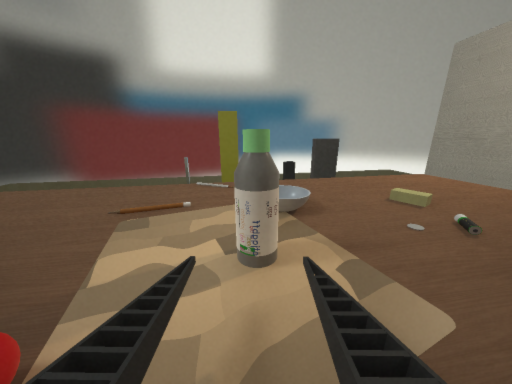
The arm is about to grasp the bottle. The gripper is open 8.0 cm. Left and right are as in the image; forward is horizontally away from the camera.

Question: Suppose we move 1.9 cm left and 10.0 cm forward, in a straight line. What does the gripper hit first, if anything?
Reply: The bottle
